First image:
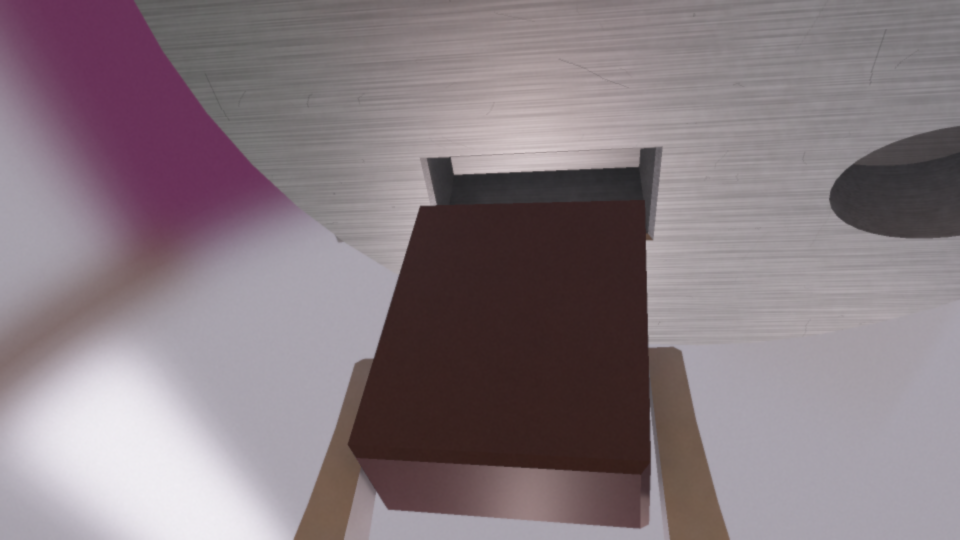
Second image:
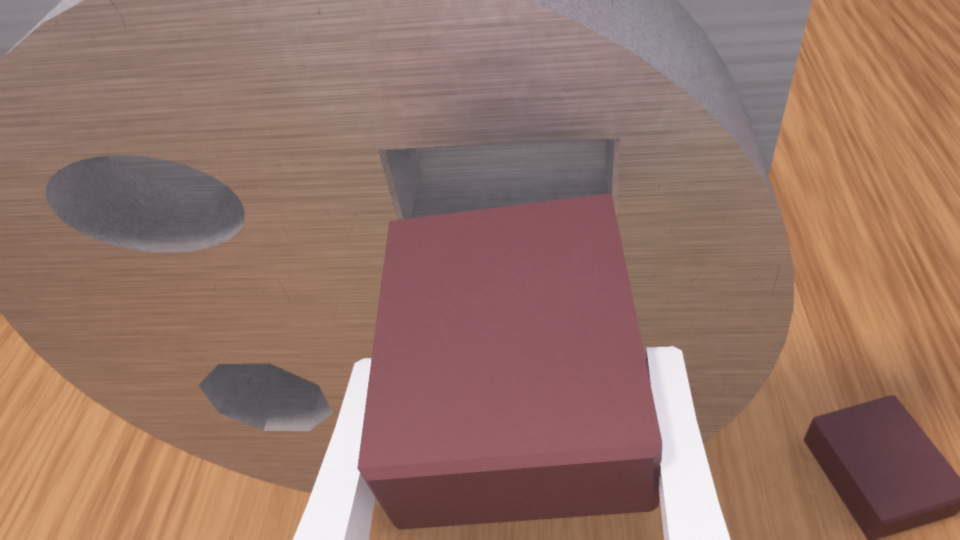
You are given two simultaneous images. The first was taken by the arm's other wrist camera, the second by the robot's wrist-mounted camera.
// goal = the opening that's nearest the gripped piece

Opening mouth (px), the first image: (541, 200)
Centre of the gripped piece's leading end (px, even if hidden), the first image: (534, 236)
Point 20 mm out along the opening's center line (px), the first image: (540, 278)
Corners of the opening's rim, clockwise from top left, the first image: (425, 161), (656, 151), (648, 237), (443, 243)
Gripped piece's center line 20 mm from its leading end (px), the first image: (523, 323)
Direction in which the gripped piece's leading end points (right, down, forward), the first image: [0.14, -0.73, 0.66]
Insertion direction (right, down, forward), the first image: [0.07, -0.74, 0.67]
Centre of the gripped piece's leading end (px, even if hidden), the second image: (505, 239)
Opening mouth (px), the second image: (502, 193)
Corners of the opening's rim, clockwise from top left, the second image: (384, 153), (614, 142), (611, 230), (406, 236)
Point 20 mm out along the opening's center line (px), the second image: (496, 270)
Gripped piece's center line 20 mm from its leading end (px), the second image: (508, 326)
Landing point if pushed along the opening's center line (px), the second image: (508, 199)
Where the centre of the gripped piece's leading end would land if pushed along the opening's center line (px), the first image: (535, 195)
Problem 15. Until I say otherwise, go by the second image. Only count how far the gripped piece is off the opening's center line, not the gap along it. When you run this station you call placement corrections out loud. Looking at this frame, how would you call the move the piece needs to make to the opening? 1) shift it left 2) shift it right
1
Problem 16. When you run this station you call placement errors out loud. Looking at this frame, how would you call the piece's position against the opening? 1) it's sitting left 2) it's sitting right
2
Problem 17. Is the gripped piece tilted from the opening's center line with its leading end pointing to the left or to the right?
Left
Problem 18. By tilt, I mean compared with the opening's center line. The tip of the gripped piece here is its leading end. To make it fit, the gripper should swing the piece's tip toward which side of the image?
Right
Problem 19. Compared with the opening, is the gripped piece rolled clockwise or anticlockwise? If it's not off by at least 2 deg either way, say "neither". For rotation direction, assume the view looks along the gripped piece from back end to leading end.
Anticlockwise
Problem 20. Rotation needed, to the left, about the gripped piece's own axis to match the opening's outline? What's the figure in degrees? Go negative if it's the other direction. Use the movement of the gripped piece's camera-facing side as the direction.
-3
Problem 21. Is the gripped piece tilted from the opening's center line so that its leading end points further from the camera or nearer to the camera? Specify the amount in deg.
0 deg
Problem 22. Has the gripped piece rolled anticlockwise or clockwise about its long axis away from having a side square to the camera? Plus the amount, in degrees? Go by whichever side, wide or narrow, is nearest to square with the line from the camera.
Anticlockwise, 6 deg
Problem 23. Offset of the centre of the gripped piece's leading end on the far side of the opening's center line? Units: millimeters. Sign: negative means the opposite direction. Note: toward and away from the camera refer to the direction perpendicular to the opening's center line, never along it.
1.3
